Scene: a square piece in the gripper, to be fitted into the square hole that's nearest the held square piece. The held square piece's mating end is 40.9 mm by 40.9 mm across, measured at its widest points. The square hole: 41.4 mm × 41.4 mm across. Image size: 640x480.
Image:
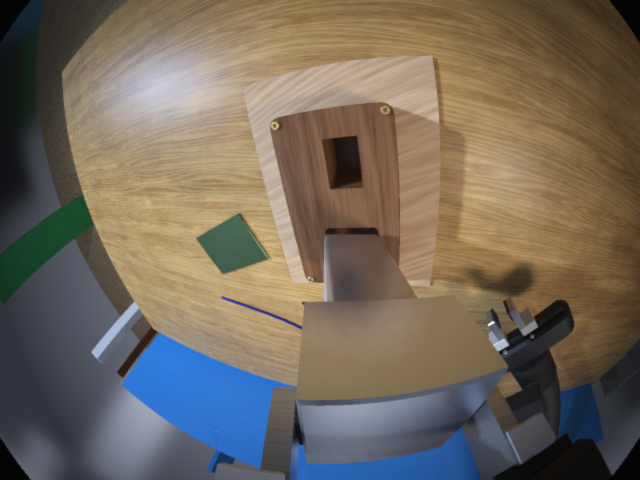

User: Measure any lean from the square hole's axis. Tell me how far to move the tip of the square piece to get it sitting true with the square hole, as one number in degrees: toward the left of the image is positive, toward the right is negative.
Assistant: -12.5°
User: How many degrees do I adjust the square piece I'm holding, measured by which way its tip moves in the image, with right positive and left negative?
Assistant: 12.5°
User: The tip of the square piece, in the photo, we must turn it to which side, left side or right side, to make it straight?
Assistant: right
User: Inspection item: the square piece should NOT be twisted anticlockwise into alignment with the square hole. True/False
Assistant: False
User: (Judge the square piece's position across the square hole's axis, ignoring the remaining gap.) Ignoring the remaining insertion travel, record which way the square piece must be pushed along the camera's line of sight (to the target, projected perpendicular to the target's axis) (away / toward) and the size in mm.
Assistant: Away, 2 mm
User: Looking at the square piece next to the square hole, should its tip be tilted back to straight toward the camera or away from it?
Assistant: Its tip should be tilted back toward the camera.
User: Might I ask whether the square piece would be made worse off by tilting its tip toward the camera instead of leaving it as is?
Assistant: No
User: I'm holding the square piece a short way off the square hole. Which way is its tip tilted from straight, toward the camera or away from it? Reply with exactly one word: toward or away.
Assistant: away
